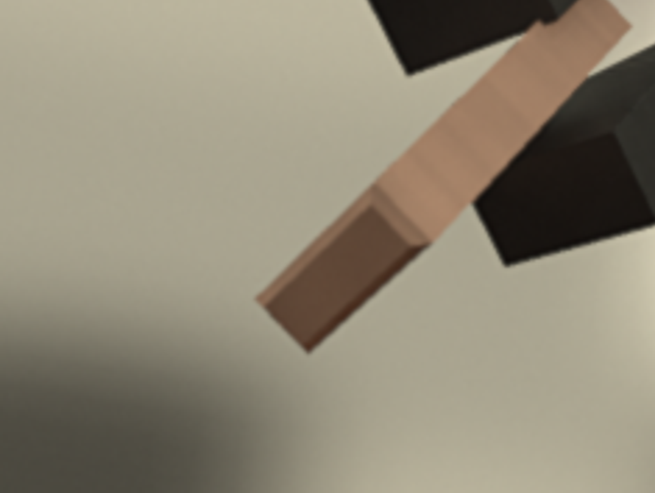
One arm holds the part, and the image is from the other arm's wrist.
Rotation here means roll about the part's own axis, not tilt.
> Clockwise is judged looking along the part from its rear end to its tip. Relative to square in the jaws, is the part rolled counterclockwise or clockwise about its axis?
clockwise
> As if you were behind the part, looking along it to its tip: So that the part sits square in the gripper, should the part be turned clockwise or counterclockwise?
counterclockwise
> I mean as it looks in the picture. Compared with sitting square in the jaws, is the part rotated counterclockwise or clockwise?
counterclockwise
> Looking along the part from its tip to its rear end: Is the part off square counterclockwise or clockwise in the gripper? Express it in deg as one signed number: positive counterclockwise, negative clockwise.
21
